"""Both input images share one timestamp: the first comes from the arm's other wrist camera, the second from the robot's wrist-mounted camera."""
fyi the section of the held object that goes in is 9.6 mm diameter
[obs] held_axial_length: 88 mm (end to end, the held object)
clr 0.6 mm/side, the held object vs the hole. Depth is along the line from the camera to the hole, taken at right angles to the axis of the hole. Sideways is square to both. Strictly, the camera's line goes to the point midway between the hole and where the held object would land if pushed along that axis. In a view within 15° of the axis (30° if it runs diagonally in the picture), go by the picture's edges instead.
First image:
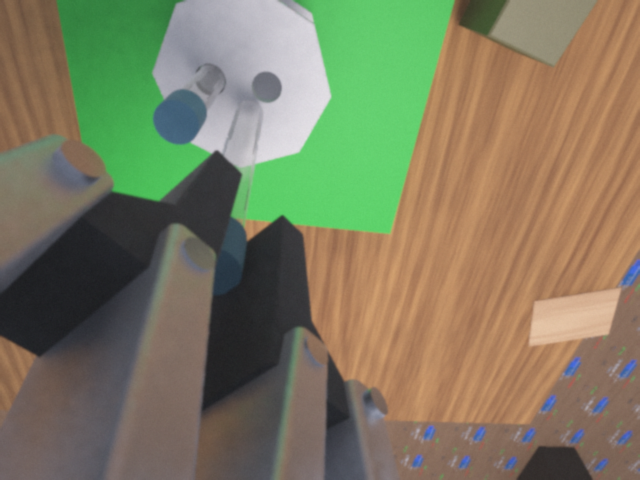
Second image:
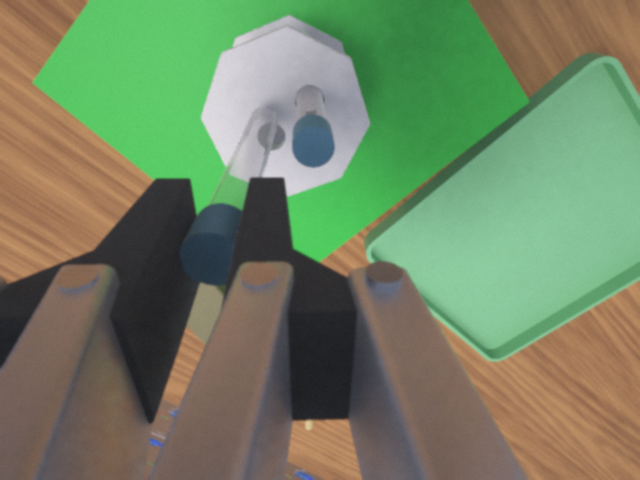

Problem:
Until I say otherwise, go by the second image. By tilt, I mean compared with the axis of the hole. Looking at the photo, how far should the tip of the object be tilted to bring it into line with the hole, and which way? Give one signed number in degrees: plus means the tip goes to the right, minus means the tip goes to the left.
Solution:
-2.2°
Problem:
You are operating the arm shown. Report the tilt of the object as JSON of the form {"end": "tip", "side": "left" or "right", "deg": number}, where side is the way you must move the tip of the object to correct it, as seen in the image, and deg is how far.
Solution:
{"end": "tip", "side": "left", "deg": 2.2}
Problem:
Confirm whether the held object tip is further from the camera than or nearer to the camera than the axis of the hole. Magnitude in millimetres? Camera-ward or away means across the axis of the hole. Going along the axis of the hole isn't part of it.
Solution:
8 mm nearer
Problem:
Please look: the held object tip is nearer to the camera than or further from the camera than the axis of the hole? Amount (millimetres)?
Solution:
8 mm nearer
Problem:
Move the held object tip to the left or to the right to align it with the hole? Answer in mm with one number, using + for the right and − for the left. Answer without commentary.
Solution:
4
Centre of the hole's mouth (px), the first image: (266, 87)
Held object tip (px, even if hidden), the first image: (250, 112)
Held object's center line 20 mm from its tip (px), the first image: (244, 133)
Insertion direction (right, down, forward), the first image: [-0.03, -0.56, 0.83]
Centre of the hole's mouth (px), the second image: (271, 136)
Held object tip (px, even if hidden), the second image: (264, 119)
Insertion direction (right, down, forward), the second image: [-0.03, -0.55, 0.83]
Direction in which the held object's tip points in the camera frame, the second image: [0.00, -0.54, 0.84]
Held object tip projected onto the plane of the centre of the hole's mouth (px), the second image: (266, 113)
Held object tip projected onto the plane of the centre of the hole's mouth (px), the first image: (252, 106)
